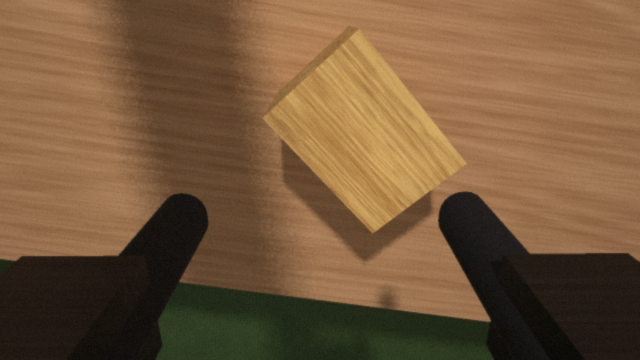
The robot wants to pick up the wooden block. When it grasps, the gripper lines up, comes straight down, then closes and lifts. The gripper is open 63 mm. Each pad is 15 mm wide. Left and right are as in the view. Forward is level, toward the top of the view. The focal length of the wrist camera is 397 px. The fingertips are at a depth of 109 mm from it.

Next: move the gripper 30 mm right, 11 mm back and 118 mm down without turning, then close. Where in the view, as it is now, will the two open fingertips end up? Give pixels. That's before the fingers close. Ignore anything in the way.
(319, 136) and (432, 135)

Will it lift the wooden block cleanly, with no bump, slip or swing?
No.

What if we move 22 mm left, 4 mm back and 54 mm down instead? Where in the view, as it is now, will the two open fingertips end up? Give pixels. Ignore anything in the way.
(189, 164) and (345, 163)

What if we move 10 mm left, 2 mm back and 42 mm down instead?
(212, 168) and (381, 167)

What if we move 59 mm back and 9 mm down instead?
(232, 353) and (412, 352)
